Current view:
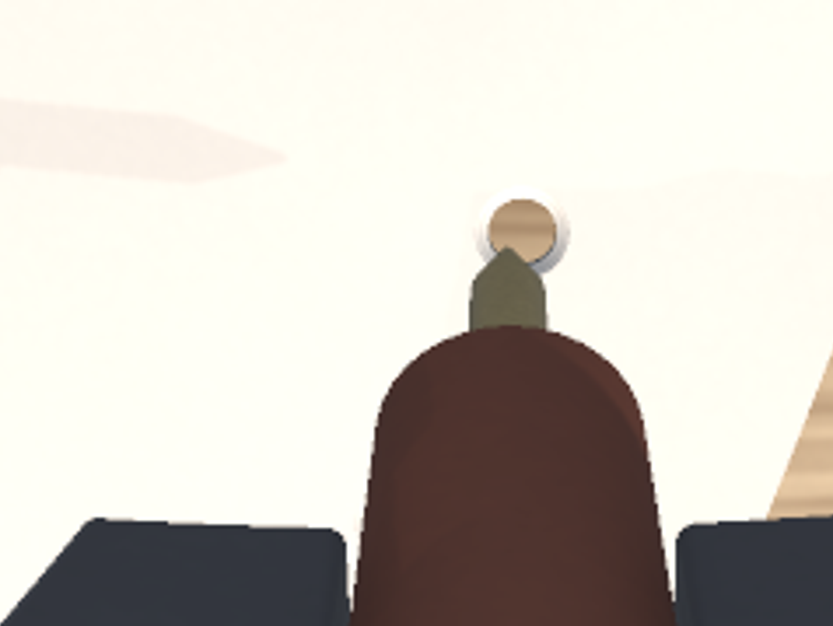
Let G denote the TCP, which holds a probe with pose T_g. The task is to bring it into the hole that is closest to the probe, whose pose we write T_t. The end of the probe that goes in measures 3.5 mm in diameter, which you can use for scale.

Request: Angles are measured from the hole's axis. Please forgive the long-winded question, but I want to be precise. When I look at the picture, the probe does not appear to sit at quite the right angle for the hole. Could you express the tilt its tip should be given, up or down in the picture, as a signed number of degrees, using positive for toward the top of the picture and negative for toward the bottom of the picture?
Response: -18.9°

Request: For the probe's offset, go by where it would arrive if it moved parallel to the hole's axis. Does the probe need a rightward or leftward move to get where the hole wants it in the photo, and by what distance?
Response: Rightward, 1 mm

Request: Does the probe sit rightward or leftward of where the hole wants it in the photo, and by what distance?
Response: Leftward, 1 mm
